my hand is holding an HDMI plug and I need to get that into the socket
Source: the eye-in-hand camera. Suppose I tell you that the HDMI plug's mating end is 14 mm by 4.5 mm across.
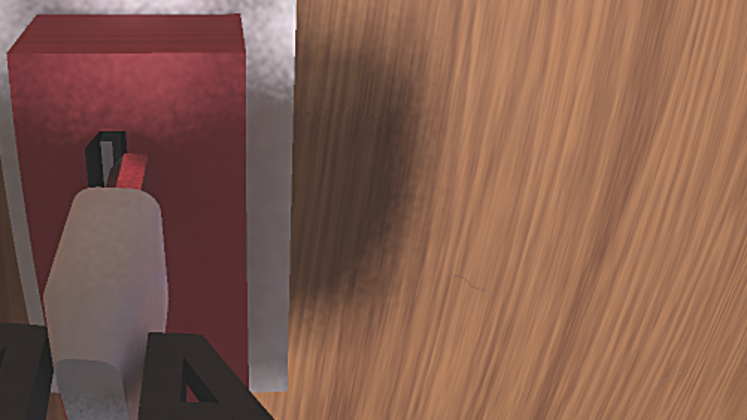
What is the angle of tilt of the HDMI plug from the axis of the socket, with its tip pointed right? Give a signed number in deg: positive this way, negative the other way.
+2
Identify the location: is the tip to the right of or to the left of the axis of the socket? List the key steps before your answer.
Tip at (133, 202), socket at (108, 186)
Gap along the axis ≈ 3.3 mm
Pushed straight in, it lands at (135, 188)
Its miss has a component of 27.0 px right
Scale that way ≈ 8.29 px/mm
Offset = 27.0 / 8.29 = 3.3 mm
So: right
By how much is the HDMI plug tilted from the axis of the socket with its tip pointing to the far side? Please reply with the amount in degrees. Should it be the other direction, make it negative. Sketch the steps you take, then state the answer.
Tip at (133, 202)
20 mm back along its center line: (107, 326)
If it were straight, that would be at (117, 307)
The difference has a component of 21.5 px to the far side
At about 7.97 px/mm, that's 21.5 / 7.97 = 2.7 mm
Its rear end leans asin(2.7 / 20) = 8° that way, so its tip points to the near side
So: -8
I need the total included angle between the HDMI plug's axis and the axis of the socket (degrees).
8
